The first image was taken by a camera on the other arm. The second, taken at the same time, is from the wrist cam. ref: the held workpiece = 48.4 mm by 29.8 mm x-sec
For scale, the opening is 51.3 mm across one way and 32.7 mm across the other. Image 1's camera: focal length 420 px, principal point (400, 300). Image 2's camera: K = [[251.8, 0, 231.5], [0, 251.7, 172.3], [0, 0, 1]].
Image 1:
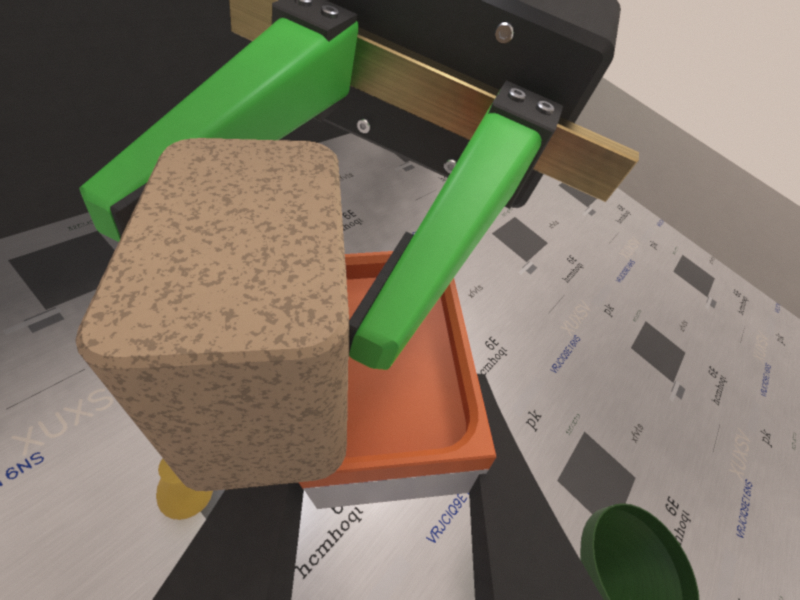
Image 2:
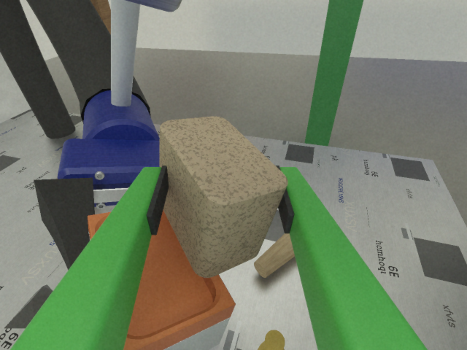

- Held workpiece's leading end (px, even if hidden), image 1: (272, 370)
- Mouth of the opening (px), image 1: (385, 339)
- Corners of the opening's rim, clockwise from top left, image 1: (316, 263), (437, 255), (477, 442), (311, 458)
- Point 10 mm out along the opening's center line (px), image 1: (384, 314)
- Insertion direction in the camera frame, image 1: [-0.01, 0.61, 0.79]
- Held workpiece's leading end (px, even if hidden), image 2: (206, 223)
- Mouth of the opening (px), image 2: (154, 255)
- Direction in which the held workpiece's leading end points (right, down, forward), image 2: [-0.18, 0.78, 0.60]
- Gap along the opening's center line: 3.0 mm
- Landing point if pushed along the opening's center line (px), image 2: (205, 227)
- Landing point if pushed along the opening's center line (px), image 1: (275, 376)

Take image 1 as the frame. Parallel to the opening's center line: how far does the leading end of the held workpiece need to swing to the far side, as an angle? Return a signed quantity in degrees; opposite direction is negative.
3.2

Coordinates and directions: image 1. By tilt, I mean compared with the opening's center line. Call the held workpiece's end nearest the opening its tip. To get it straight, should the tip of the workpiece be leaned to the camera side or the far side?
Lean it 3.2° to the far side.

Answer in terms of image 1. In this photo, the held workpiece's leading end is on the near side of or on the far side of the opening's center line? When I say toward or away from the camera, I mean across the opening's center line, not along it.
Near side

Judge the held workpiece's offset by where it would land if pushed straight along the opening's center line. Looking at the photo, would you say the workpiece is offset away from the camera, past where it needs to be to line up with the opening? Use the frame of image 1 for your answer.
No

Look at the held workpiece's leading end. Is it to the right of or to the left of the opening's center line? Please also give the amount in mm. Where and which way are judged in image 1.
Left, 25.7 mm

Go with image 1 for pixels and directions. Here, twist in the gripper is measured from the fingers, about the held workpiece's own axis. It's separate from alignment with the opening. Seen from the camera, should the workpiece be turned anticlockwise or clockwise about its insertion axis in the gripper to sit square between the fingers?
Clockwise

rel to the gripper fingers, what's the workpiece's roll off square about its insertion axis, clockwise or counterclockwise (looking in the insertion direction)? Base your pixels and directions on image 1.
counterclockwise

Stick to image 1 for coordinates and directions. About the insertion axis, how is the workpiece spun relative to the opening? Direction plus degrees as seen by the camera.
CCW 1.6°

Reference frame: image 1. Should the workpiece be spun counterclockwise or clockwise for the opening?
Clockwise

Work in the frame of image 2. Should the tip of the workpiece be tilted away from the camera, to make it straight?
No

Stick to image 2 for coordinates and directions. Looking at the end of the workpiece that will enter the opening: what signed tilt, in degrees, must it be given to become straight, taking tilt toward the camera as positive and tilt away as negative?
6.5°
